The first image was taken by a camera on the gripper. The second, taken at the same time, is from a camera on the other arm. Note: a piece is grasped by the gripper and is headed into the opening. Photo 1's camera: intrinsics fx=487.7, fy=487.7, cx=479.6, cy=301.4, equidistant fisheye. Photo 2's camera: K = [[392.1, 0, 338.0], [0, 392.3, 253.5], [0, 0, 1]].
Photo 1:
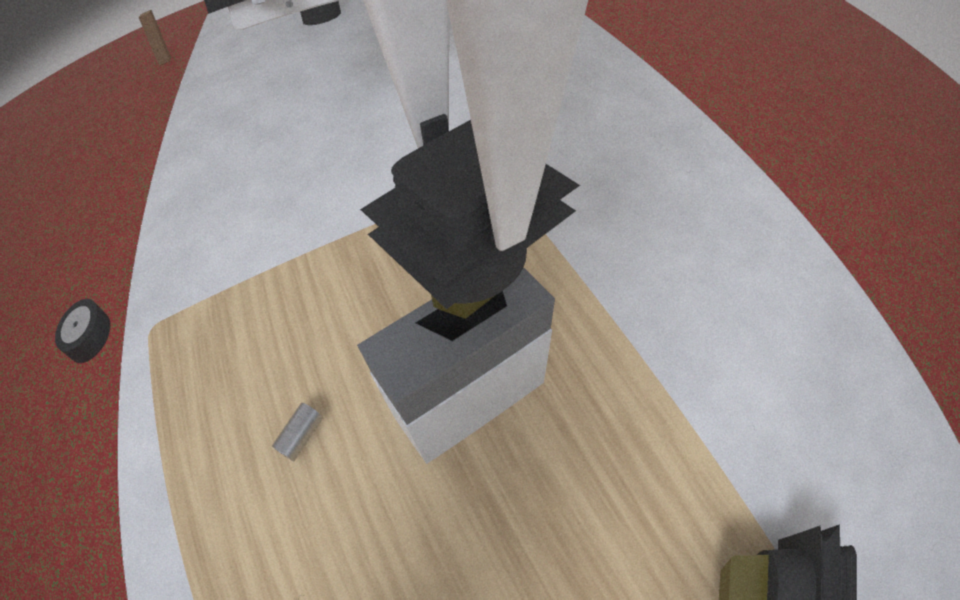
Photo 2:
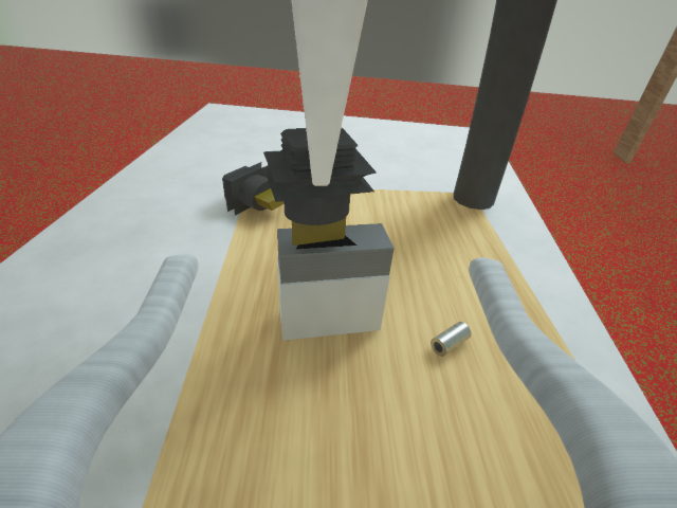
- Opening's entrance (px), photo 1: (468, 309)
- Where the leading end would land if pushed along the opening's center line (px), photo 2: (316, 242)
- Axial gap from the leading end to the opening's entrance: 4.4 mm
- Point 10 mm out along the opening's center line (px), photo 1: (466, 295)
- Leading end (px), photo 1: (477, 292)
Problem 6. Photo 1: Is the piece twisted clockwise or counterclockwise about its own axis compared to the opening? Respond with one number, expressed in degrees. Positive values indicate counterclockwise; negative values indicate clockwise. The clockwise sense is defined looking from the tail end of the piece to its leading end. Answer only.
+7
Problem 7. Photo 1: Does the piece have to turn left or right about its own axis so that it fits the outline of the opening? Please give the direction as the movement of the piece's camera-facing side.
Left
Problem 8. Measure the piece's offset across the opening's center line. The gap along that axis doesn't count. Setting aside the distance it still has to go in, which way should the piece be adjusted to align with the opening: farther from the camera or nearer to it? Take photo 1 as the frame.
Nearer
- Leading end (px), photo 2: (316, 237)
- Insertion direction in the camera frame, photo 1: [0.04, 0.57, 0.82]
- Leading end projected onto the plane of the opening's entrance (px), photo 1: (477, 298)
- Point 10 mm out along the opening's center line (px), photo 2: (325, 227)
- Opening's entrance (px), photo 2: (325, 240)
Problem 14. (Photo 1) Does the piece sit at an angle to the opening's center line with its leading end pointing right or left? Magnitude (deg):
1° left
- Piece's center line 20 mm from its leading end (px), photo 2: (317, 211)
